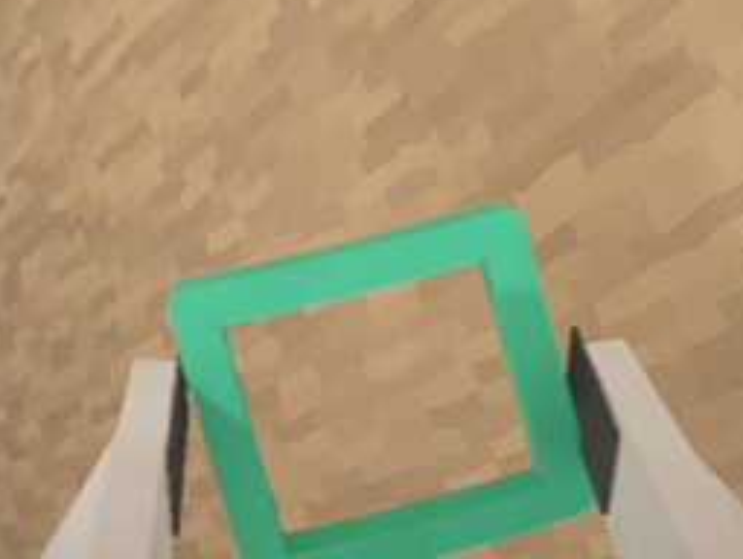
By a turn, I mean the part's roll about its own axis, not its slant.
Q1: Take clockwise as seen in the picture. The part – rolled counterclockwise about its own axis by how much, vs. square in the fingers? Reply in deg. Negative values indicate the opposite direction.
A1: +13
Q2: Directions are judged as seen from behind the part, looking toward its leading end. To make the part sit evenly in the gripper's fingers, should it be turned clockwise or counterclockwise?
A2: Clockwise
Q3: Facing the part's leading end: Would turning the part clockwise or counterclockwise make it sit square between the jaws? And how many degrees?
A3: Counterclockwise, 13°
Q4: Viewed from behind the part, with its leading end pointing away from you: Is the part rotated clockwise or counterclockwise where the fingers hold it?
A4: Counterclockwise
